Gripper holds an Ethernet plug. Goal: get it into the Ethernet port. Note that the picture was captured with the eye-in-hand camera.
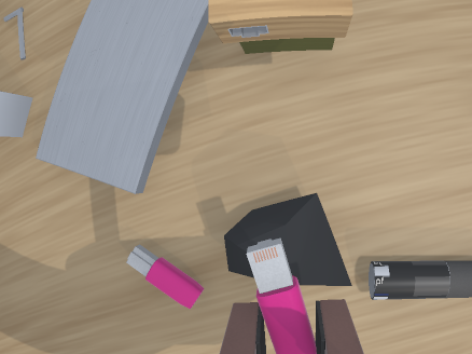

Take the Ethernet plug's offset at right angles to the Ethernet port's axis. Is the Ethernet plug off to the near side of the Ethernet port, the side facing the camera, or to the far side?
near
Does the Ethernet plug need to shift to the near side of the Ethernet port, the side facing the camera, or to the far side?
far
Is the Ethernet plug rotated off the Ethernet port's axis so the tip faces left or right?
Left
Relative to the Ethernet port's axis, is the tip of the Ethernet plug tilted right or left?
Left
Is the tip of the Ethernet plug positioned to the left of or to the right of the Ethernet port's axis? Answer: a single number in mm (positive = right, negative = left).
+1.6
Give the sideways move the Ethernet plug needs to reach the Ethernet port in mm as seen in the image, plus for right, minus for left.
-1.6 mm
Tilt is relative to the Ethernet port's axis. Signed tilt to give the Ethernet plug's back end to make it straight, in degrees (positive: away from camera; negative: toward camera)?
-7°
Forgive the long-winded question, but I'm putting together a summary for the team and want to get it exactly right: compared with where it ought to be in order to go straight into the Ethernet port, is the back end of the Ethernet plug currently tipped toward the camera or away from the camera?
Away
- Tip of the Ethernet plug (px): (263, 245)
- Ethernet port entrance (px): (248, 31)
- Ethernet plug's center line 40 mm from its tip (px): (295, 345)
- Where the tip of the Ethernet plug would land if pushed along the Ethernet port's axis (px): (253, 26)
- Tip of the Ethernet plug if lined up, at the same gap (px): (258, 243)
